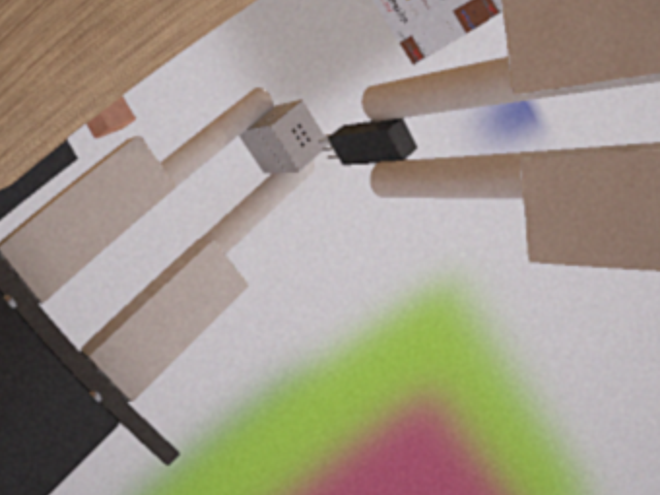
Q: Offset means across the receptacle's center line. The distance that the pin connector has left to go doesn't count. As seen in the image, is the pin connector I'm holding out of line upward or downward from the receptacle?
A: downward
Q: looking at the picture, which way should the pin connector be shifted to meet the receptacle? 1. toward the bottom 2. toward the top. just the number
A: 2
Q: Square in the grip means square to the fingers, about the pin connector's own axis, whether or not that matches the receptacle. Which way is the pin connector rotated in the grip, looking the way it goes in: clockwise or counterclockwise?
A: counterclockwise
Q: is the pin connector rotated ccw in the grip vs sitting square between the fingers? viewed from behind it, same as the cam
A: yes
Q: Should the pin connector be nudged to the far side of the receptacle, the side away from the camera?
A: Yes
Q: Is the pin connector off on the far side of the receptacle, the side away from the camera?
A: No
